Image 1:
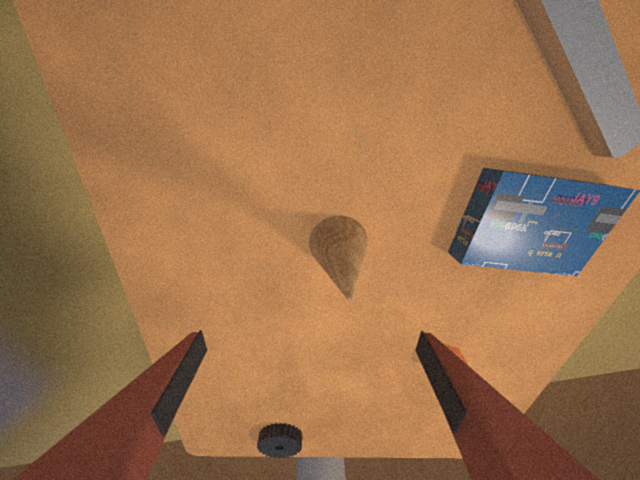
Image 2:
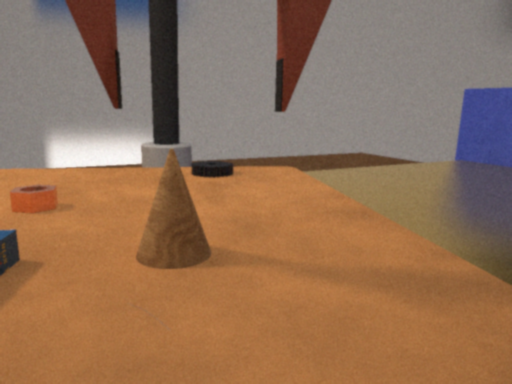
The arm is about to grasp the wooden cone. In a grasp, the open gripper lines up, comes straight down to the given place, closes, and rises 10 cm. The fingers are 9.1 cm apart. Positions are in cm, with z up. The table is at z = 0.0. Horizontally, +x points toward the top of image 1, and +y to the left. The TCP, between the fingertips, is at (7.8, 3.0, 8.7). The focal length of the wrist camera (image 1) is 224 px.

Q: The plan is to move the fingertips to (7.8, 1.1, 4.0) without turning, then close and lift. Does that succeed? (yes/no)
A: yes

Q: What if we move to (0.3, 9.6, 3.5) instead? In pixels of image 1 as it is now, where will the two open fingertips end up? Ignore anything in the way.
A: (171, 354) and (289, 354)

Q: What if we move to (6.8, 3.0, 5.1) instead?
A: (236, 301) and (389, 302)
